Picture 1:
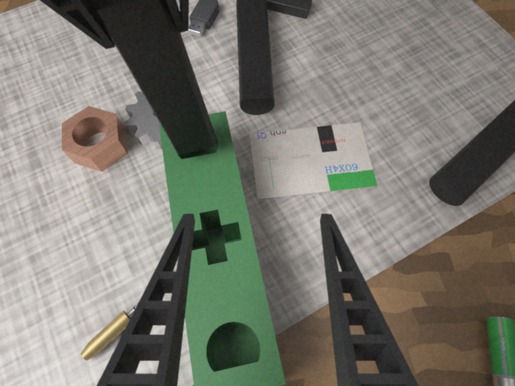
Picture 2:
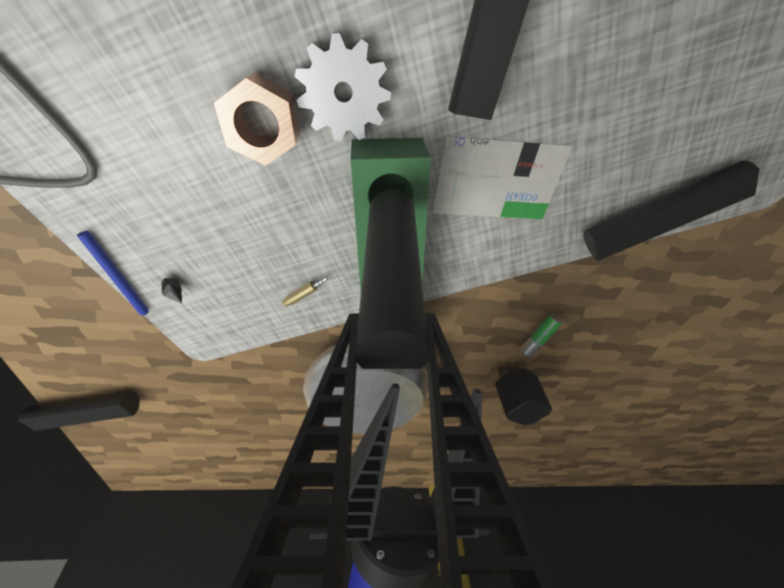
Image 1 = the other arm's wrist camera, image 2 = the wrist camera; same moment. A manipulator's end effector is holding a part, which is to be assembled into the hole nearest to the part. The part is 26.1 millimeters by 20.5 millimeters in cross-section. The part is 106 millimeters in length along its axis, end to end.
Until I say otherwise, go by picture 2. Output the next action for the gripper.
Swing the part's rear end 4.1 degrees right, pivoting on its tip. Move the part 0.6 mm right and 3.7 mm toward the camera. Then push it straight in.
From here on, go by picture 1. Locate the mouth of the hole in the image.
(197, 145)
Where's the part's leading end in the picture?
(194, 140)
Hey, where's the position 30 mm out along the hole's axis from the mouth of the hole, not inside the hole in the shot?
(189, 118)
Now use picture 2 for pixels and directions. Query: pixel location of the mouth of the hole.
(390, 195)
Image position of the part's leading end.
(391, 210)
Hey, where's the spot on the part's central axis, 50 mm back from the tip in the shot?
(391, 261)
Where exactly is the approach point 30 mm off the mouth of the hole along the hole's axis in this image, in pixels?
(394, 220)
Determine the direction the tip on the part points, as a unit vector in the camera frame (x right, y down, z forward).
[0.00, -0.66, 0.76]
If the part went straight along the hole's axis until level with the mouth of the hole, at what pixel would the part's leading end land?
(390, 201)
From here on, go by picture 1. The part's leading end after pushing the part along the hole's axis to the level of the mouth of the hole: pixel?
(197, 150)
